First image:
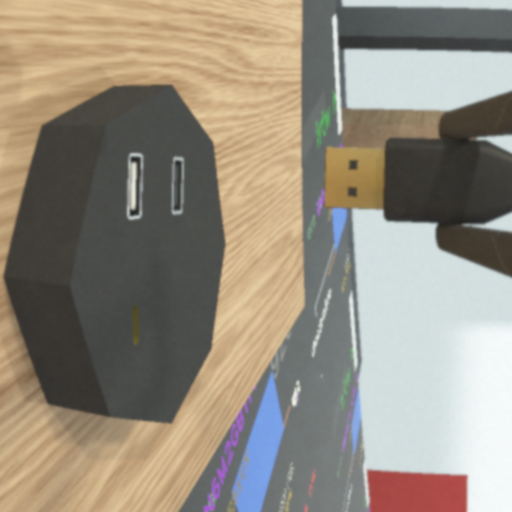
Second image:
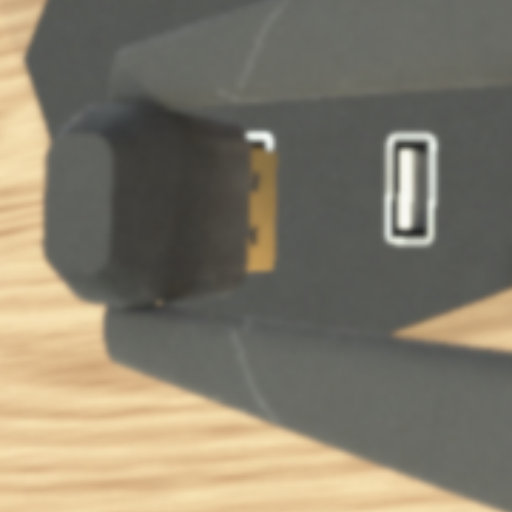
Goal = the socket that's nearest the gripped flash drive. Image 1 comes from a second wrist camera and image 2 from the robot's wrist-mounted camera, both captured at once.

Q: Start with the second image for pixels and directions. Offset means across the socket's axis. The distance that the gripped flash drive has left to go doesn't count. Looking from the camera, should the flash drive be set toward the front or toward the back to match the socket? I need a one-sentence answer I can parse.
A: It should be set toward the front.
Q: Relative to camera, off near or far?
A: Far
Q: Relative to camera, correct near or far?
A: Near
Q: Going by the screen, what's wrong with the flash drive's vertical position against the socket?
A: It's low
